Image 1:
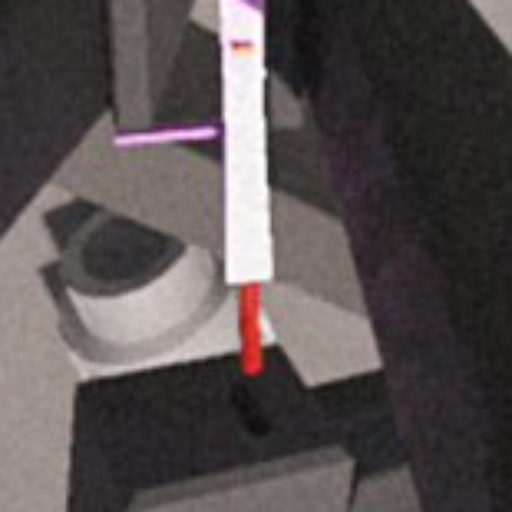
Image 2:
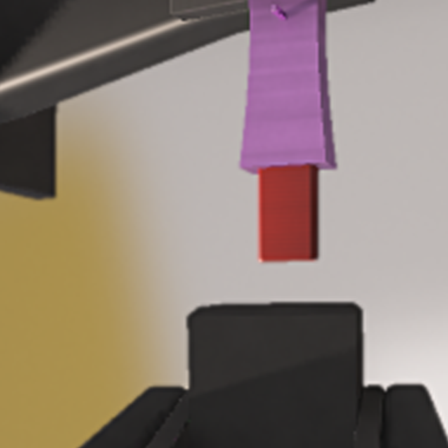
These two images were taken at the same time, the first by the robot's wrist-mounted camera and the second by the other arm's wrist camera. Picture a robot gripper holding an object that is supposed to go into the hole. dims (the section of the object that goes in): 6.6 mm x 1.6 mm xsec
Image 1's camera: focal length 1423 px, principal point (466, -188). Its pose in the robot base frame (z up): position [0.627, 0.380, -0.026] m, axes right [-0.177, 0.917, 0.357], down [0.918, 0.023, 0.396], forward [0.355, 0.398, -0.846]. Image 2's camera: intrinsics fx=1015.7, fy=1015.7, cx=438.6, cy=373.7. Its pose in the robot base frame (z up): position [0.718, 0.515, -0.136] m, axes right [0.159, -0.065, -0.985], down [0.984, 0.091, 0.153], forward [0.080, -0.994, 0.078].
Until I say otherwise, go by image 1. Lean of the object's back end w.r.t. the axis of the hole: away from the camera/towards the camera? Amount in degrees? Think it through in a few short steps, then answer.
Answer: Tip at (249, 348)
20 mm back along its center line: (242, 129)
If it were straight, that would be at (270, 125)
The difference has a component of 4.8 px towards the camera
At about 5.66 px/mm, that's 4.8 / 5.66 = 0.8 mm
Its back end leans asin(0.8 / 20) = 2° that way, so its tip points away from the camera
Answer: 2° towards
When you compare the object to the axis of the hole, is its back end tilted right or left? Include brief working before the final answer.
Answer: Tip at (249, 348)
20 mm back along its center line: (242, 129)
If it were straight, that would be at (270, 125)
The difference has a component of 27.7 px left
At about 12.65 px/mm, that's 27.7 / 12.65 = 2.2 mm
Its back end leans asin(2.2 / 20) = 6° that way, so its tip points right
Answer: left
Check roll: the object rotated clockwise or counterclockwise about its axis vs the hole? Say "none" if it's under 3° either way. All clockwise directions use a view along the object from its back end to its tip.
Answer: clockwise
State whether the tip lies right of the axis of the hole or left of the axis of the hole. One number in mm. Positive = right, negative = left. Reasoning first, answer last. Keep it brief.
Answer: Tip at (249, 348), hole at (248, 409)
Gap along the axis ≈ 4.4 mm
Pushed straight in, it lands at (244, 395)
Its miss has a component of 5.4 px left
Scale that way ≈ 12.1 px/mm
Offset = 5.4 / 12.1 = 0.4 mm
Answer: -0.4
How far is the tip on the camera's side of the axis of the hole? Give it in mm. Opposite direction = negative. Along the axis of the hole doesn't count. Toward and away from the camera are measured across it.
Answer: -1.8
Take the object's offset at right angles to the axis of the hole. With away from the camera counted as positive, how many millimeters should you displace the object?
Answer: -1.8 mm
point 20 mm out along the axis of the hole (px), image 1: (270, 187)
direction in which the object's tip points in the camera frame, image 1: [-0.01, 0.96, 0.27]
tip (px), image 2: (288, 261)
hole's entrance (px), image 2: (271, 304)
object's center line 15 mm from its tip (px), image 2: (288, 116)
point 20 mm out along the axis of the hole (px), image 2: (267, 107)
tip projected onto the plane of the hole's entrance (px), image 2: (289, 304)
